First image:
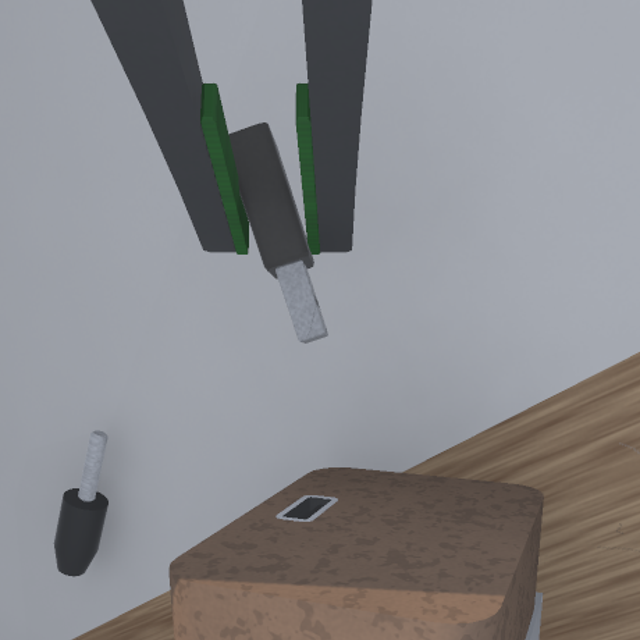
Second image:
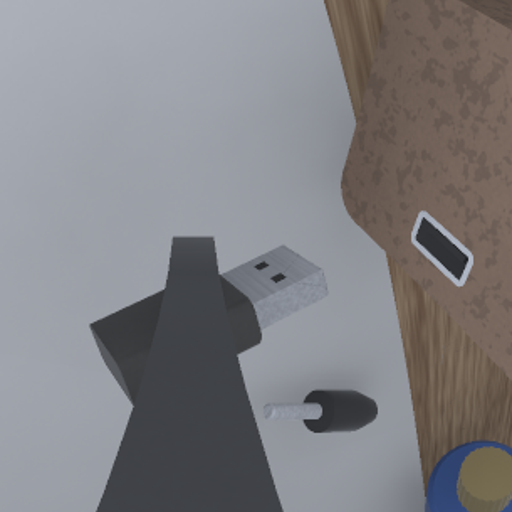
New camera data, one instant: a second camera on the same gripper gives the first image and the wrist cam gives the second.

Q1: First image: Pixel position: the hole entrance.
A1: [308, 507]
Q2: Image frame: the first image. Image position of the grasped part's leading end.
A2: [314, 339]
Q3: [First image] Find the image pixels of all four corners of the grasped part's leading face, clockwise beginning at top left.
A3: [298, 342], [325, 333], [329, 336], [304, 344]
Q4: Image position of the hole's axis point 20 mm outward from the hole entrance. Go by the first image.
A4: [306, 397]
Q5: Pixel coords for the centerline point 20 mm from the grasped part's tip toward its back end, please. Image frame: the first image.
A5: [275, 219]
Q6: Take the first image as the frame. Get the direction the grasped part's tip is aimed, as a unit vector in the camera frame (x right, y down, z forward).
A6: [0.31, 0.94, 0.17]
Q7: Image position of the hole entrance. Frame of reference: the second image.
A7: [441, 248]
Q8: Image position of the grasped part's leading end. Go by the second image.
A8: [305, 268]
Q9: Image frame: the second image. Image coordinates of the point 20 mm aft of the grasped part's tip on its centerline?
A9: [187, 326]
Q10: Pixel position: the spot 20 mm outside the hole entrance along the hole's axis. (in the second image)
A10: [354, 267]
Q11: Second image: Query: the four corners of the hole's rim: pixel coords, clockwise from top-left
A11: [423, 216], [469, 258], [459, 281], [414, 238]
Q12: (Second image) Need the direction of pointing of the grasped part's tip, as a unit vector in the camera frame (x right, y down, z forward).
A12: [0.91, -0.41, 0.10]
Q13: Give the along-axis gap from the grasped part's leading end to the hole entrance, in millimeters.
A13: 29.8
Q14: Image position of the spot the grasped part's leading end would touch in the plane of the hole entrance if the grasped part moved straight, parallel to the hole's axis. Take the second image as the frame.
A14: [442, 239]
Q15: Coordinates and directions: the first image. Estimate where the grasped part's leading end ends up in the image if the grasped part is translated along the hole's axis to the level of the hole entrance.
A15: [316, 508]
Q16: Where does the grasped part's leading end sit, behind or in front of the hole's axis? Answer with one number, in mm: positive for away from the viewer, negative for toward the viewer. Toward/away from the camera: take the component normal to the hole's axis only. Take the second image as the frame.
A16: -0.8
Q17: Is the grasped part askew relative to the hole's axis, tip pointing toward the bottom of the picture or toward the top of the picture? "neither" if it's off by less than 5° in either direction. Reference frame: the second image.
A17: up
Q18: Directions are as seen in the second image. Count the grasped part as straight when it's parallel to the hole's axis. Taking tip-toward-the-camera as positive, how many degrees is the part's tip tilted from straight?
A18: 14 degrees
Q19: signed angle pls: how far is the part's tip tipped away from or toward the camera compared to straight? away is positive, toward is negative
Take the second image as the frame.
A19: -14°
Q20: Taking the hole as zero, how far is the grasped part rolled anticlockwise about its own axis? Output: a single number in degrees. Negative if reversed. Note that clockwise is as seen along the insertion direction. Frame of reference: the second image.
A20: 20
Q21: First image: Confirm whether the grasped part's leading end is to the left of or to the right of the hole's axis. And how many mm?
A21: 1.6 mm right
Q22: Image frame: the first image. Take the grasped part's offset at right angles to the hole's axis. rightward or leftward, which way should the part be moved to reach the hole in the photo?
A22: leftward
